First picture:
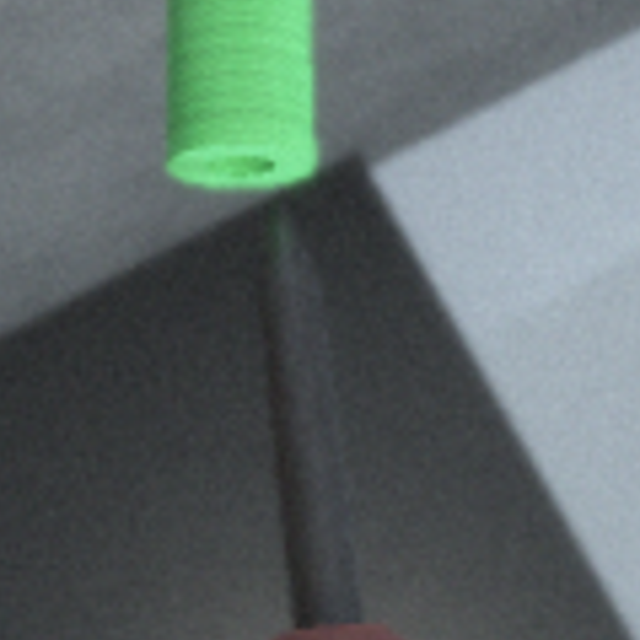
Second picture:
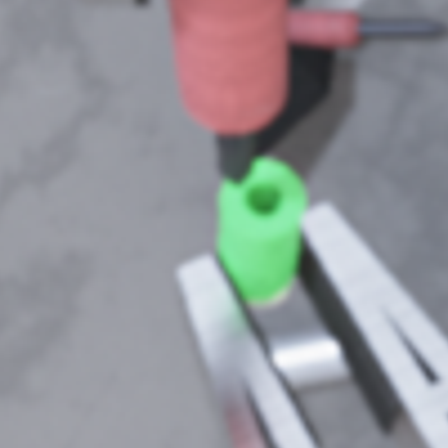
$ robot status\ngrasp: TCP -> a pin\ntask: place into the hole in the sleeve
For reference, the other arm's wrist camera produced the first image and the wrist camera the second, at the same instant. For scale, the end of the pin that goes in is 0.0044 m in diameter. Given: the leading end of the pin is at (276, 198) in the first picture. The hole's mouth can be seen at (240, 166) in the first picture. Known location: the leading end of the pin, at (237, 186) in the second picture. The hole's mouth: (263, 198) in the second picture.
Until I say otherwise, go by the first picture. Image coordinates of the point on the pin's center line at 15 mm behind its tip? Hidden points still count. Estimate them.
(304, 422)
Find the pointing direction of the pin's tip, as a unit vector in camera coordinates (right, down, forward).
[-0.09, -0.88, 0.46]
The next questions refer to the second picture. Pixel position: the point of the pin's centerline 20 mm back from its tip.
(234, 120)
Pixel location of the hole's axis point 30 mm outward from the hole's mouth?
(276, 70)
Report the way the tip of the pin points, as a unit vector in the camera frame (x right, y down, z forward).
[0.07, 0.50, 0.86]
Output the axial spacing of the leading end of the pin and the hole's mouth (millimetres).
1.7
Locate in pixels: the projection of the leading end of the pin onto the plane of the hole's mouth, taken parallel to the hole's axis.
(237, 193)
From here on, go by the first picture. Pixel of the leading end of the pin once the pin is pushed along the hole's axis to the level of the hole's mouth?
(276, 174)
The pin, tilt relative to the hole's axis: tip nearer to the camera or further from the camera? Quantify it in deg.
3 degrees further
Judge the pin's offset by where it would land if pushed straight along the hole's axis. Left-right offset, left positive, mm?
-2.4 mm
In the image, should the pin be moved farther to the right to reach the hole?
No
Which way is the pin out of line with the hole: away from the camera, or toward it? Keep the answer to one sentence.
It is out of line away from the camera.
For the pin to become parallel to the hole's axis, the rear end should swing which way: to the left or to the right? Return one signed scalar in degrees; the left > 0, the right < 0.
5
